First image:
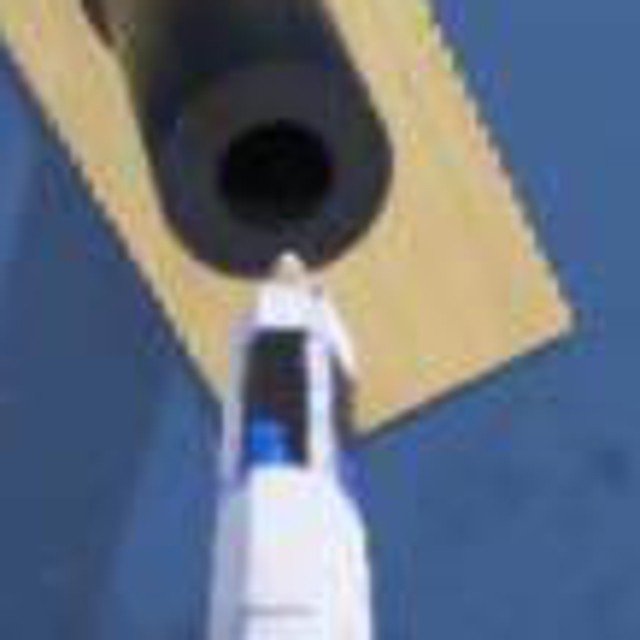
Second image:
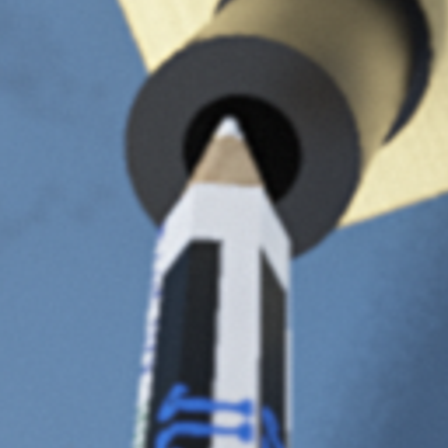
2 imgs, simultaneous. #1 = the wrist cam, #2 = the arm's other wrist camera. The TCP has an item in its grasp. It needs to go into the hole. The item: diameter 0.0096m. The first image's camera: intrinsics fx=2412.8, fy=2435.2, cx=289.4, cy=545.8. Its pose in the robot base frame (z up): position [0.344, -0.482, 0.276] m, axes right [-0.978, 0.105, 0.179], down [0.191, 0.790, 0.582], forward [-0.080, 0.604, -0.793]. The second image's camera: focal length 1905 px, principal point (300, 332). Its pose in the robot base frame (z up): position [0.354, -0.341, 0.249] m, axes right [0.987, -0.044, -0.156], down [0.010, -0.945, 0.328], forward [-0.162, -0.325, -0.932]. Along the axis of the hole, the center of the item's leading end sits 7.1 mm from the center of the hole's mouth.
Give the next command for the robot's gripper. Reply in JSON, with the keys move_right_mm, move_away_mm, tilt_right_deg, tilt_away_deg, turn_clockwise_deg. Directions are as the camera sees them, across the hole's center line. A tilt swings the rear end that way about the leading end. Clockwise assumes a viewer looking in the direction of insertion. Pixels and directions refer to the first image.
{"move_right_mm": 1.4, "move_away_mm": -4.0, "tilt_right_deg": 6, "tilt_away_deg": 14, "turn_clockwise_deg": 0}

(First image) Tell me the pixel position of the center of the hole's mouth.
(275, 176)

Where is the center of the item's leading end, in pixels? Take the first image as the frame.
(289, 259)

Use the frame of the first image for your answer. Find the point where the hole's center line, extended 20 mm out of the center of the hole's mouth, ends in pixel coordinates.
(319, 291)

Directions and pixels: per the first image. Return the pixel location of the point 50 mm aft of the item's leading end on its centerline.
(289, 499)

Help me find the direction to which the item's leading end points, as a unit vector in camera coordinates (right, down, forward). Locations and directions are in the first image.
[0.00, -0.43, 0.90]

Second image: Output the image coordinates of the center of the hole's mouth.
(241, 153)

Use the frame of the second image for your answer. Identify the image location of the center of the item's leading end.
(229, 124)

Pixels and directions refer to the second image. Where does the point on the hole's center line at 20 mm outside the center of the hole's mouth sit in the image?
(194, 215)

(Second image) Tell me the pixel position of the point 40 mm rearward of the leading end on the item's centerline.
(216, 383)

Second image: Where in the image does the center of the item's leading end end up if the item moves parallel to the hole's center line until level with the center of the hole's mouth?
(245, 106)

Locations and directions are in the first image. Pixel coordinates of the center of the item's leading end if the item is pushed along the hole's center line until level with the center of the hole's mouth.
(275, 219)
